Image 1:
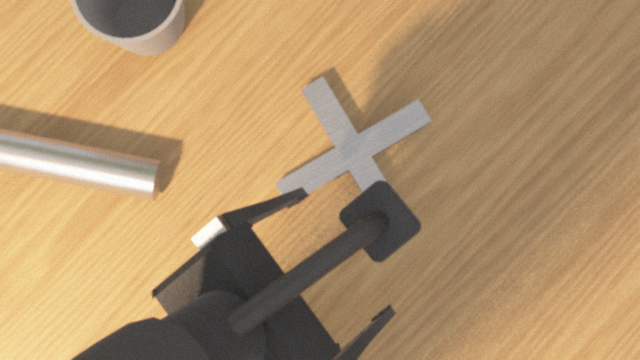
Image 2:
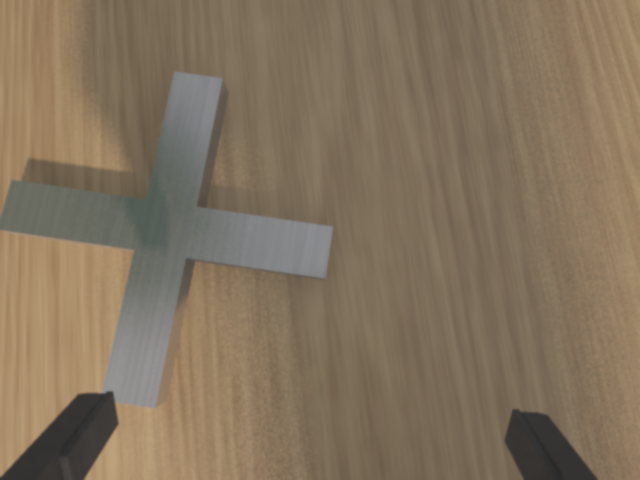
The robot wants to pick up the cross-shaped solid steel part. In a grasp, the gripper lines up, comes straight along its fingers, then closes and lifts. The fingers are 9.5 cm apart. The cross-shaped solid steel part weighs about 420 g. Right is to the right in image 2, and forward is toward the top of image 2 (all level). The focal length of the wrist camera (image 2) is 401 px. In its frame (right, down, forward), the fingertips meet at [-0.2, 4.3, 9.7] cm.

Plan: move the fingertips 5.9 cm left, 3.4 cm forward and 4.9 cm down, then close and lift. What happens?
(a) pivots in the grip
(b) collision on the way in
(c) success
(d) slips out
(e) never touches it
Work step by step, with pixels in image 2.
Open fingertips: [31, 281] and [283, 292]
Their height above the table: 0.9 cm
Way in: clear.
The fingers overlap it by 0.6 cm from their tips.
Width at the pads: 2.0 cm
Once gripped, the pads press on it about 5° from head-on.
Weight: about 420 g
Center of mass: [170, 231]
The pads can hold that.
Answer: c
